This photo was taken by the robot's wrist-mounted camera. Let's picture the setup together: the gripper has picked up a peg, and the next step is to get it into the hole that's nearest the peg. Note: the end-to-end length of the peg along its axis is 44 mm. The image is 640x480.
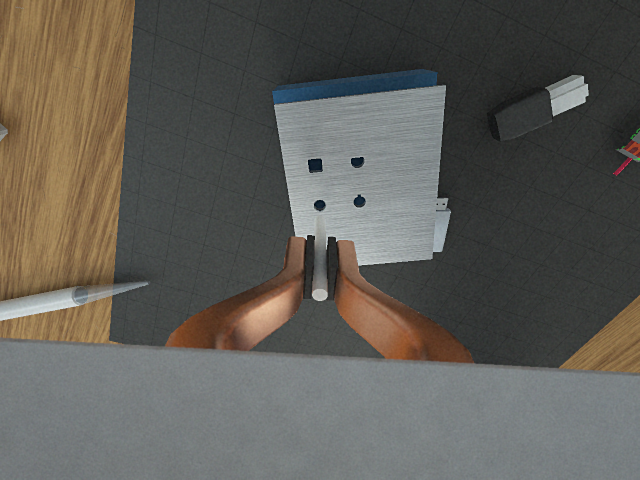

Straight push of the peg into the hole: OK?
Yes. It's lined up and straight, so guide it straight in.
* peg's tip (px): (319, 220)
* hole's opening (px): (319, 205)
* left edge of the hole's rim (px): (314, 205)
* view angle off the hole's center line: 24 deg
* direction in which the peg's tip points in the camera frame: [0.00, -0.51, 0.86]
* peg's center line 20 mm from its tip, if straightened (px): (319, 248)
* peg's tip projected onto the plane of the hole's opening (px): (319, 205)
